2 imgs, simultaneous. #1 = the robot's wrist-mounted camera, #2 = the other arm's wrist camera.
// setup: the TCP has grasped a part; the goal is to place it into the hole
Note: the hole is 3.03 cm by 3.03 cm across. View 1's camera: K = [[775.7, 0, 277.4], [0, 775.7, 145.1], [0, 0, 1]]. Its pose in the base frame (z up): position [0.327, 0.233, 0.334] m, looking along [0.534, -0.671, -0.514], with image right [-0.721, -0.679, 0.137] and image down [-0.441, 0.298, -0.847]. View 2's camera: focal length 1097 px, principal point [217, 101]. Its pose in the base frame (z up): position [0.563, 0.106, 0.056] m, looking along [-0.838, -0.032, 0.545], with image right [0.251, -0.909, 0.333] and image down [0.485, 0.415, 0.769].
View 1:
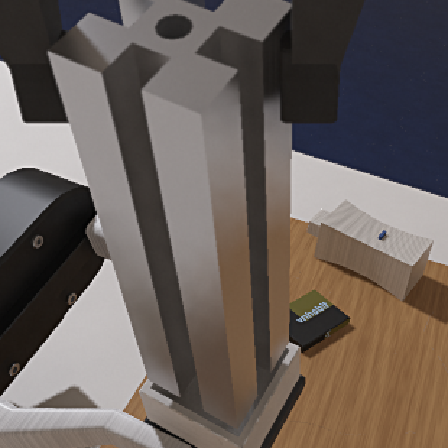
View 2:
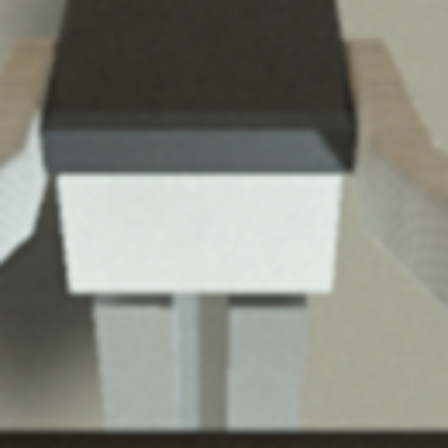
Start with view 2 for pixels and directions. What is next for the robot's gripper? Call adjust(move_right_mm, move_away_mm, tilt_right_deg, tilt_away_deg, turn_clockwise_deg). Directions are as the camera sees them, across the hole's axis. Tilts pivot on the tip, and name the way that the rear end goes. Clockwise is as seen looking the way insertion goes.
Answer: adjust(0.0, 0.0, 0, 0, 0)
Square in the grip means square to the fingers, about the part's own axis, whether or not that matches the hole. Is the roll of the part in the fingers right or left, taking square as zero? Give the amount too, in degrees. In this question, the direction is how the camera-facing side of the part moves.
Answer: Right, 28.8°
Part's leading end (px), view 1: [219, 360]
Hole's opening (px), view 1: [221, 368]
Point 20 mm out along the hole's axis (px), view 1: [216, 336]
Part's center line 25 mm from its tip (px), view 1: [214, 319]
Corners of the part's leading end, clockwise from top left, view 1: [204, 299], [289, 341], [237, 429], [148, 379]
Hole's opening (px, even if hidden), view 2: [202, 206]
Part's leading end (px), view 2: [202, 233]
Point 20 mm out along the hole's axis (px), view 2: [203, 300]
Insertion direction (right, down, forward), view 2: [0.00, -0.80, -0.59]
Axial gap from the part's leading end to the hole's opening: 5 mm
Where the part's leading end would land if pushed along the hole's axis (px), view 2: [202, 206]
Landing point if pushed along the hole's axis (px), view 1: [221, 368]
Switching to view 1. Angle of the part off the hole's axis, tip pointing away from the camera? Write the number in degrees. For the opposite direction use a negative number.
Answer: 0.2
